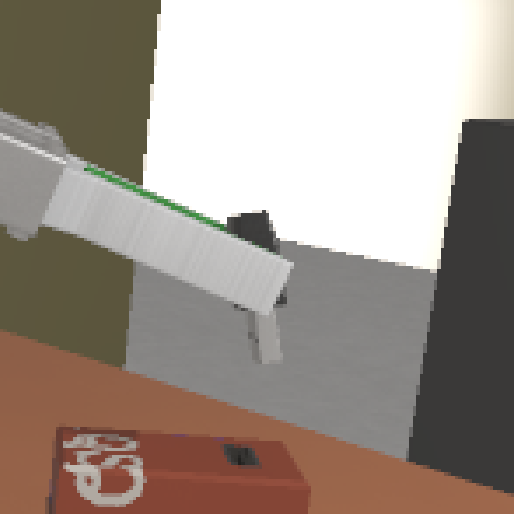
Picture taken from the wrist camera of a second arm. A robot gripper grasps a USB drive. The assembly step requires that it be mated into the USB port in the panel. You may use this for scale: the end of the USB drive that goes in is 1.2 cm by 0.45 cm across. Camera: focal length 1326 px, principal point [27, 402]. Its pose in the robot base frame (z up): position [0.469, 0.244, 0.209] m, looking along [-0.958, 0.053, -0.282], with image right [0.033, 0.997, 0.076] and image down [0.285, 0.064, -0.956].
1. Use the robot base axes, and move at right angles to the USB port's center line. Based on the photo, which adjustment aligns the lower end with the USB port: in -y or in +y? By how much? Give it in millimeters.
-y, 3.0 mm

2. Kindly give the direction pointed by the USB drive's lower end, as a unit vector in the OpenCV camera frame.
[0.15, 0.98, 0.10]

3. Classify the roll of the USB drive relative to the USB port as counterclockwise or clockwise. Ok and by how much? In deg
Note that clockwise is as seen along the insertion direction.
Hard to tell from this view: somewhere between 18 deg clockwise and 12 deg counterclockwise. I'd look again from closer, or from another side.

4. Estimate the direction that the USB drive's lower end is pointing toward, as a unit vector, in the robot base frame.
[0.18, 0.22, -0.96]

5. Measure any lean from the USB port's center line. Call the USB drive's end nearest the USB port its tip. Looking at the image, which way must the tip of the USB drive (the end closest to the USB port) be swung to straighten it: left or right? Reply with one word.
left

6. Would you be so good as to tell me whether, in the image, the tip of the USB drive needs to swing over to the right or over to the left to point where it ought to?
It needs to swing 15° over to the left.

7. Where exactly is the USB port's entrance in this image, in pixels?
[241, 455]

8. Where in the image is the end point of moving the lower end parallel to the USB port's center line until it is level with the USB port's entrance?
[254, 456]

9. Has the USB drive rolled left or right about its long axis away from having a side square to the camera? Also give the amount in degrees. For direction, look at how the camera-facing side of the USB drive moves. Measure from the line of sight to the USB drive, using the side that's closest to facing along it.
Hard to tell from this view: probably between 10 deg left and 20 deg right. I'd look again from closer, or from another side.

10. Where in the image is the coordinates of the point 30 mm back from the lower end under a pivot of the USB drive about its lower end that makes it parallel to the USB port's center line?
[284, 225]

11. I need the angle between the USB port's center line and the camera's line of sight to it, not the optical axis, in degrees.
72 deg

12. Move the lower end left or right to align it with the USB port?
Left

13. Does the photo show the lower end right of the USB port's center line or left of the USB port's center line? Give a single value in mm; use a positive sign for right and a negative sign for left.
3.0

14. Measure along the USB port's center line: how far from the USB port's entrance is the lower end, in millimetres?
22.0 mm

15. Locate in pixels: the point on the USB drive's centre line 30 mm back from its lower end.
[248, 224]

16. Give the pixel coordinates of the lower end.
[266, 361]
